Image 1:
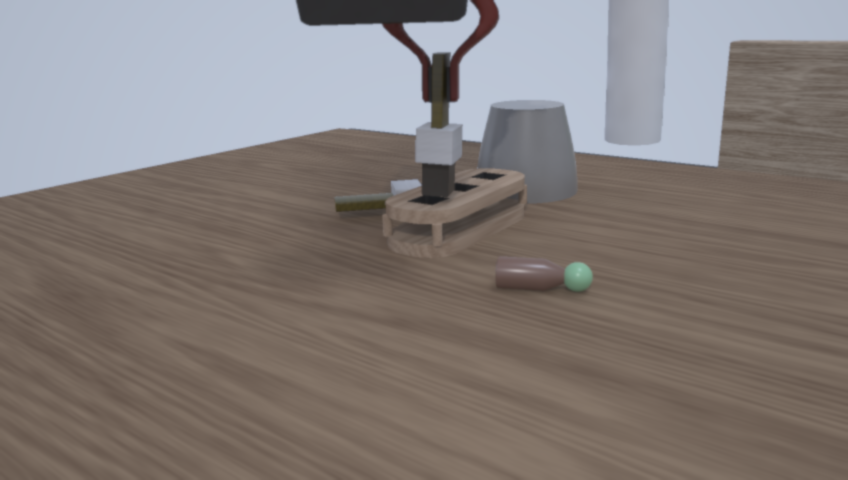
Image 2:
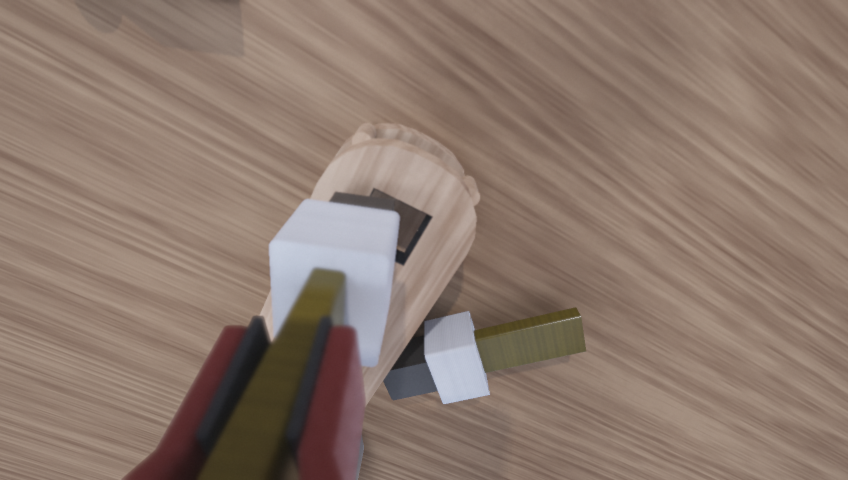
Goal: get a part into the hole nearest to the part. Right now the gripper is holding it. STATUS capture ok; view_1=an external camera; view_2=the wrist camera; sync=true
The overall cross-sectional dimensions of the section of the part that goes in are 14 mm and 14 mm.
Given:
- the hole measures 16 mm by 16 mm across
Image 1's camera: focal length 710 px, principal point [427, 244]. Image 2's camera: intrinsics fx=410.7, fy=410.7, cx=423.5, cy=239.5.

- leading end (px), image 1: [438, 193]
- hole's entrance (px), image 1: [428, 199]
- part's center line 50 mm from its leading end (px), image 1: [440, 94]
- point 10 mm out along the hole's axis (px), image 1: [427, 181]
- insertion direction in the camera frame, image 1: [0.03, 0.95, 0.32]
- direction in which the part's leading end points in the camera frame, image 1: [-0.02, 0.95, 0.31]
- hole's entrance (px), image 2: [389, 228]
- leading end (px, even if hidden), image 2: [363, 221]
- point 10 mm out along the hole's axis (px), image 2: [386, 247]
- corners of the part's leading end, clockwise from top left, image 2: [337, 191], [393, 200], [388, 248], [335, 241]
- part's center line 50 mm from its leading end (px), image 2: [298, 380]
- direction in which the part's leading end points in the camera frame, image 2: [0.05, -0.47, 0.88]
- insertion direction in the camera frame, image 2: [0.00, -0.46, 0.89]
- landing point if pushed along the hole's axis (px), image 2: [366, 213]
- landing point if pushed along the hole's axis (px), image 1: [438, 202]

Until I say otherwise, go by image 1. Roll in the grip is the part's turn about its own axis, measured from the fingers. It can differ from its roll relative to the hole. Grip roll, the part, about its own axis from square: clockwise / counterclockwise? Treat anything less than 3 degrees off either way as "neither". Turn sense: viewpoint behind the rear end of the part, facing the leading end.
clockwise

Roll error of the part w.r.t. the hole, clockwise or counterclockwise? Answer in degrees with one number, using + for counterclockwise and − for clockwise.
20.2

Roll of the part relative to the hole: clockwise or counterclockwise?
counterclockwise

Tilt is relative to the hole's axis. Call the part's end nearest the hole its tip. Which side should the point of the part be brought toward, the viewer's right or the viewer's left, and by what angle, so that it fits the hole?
The viewer's right, 2.9°

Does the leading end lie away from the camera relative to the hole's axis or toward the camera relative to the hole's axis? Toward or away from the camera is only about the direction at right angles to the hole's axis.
toward

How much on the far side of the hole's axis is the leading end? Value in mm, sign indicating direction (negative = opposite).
-5.0

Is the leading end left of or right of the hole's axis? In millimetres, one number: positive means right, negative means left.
5.2

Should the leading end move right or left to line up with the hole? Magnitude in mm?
left, 5.2 mm

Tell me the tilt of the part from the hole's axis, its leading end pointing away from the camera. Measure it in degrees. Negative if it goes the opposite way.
-0.3

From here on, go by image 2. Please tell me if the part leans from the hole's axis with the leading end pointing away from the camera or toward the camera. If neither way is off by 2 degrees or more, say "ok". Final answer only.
ok
